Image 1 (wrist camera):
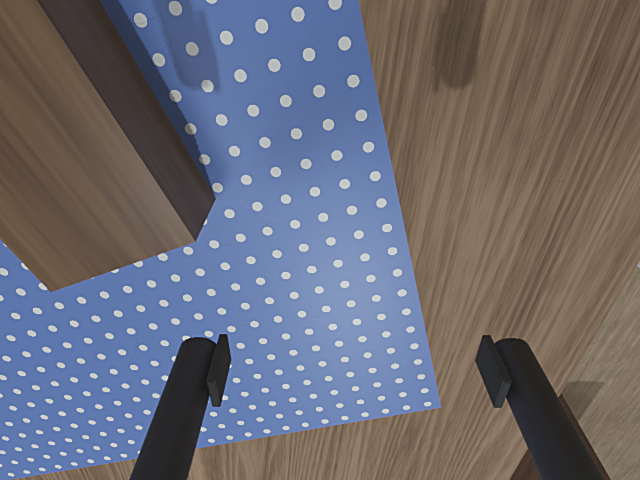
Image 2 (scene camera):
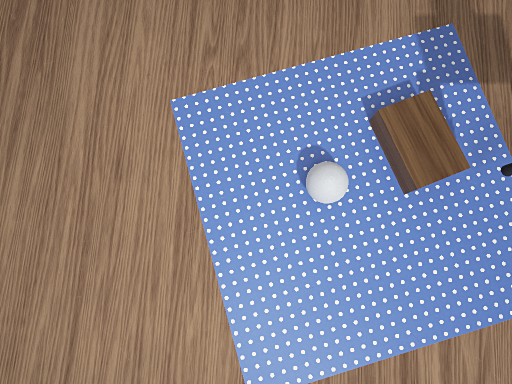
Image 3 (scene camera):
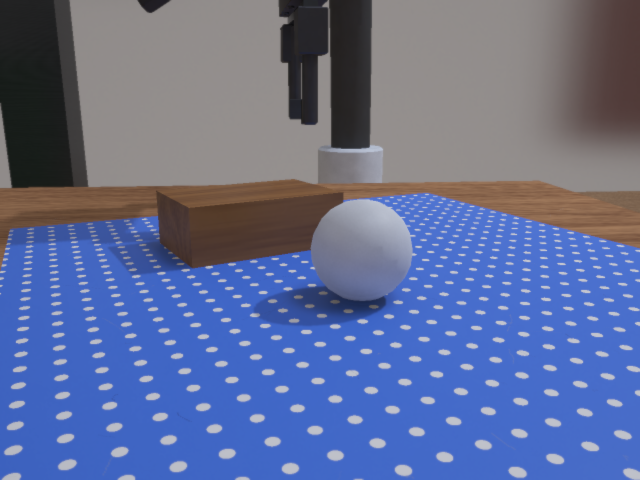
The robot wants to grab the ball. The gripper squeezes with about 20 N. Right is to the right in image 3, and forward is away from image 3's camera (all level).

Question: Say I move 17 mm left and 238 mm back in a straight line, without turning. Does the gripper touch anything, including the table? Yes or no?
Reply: No
